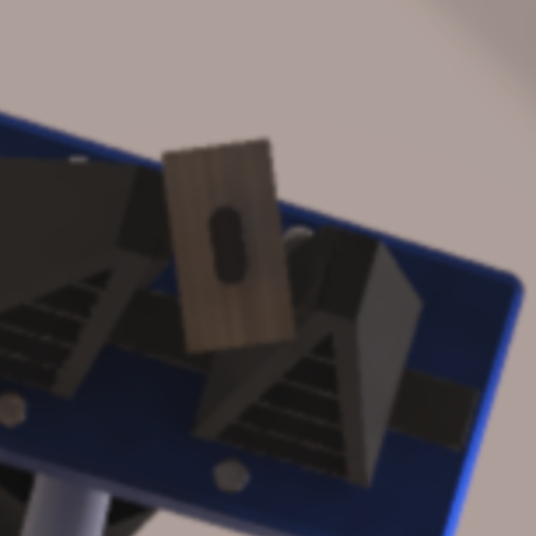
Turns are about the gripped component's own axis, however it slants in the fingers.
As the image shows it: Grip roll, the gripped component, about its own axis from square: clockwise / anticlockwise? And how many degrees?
anticlockwise, 25°
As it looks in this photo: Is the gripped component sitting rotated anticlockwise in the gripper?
yes
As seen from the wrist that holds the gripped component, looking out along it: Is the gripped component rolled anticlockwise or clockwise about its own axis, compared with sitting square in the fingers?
clockwise
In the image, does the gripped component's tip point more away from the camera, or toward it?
toward
